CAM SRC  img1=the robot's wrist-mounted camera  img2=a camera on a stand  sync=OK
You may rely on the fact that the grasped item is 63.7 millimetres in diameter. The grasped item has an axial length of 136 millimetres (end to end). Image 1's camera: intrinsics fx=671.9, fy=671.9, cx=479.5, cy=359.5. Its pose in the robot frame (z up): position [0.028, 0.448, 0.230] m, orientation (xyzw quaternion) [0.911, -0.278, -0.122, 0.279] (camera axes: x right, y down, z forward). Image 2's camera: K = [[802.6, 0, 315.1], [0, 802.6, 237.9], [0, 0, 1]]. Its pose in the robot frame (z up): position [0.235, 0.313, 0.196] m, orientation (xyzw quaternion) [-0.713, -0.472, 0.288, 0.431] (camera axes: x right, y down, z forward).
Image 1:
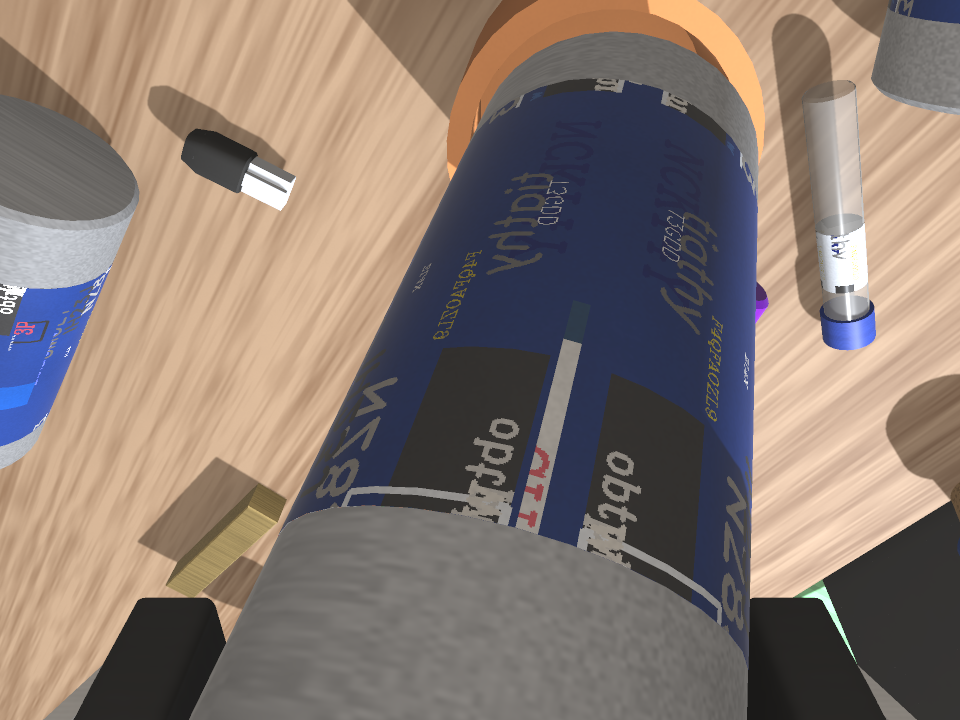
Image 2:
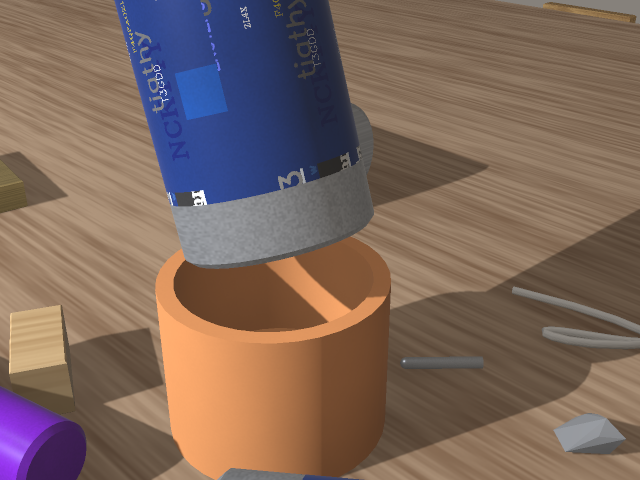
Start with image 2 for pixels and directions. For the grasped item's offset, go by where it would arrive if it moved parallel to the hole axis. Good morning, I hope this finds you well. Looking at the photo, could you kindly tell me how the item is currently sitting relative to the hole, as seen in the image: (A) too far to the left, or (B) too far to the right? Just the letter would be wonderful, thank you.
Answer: B

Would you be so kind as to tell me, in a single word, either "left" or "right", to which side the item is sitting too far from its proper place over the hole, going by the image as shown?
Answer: right

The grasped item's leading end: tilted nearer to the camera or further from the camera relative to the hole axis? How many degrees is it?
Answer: 16° nearer

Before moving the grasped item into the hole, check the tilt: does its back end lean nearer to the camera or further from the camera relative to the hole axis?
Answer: further

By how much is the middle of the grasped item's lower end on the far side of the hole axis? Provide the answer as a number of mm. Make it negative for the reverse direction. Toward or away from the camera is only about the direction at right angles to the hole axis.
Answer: -2

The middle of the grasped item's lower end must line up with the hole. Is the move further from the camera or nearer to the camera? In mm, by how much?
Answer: 2 mm further

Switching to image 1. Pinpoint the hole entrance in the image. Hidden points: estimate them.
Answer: (601, 157)

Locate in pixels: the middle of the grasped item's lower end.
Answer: (611, 165)

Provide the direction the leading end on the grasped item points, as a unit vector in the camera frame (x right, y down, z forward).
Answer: [0.26, -0.75, 0.60]

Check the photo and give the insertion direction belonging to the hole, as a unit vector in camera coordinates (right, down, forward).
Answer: [0.07, -0.58, 0.81]

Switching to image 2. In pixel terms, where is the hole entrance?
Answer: (273, 275)

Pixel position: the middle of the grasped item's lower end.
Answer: (280, 238)

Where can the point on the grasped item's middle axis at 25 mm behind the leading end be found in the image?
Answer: (262, 164)

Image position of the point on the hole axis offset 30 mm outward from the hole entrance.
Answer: (271, 195)

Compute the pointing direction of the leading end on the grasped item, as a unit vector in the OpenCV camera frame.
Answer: [0.22, 0.95, 0.21]

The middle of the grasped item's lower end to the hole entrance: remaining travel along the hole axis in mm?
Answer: 15 mm

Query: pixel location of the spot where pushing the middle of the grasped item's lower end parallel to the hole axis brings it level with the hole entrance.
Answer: (281, 278)

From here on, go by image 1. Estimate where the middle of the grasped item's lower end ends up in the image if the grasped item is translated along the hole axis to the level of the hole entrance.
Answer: (606, 145)

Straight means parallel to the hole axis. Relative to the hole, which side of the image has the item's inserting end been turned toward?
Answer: Right

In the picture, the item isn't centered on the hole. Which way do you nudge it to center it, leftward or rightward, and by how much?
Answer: Leftward, 2 mm

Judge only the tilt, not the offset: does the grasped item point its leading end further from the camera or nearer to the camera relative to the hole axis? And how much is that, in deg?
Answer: 11° nearer

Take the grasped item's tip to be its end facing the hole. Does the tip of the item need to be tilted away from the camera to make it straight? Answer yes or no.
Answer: yes
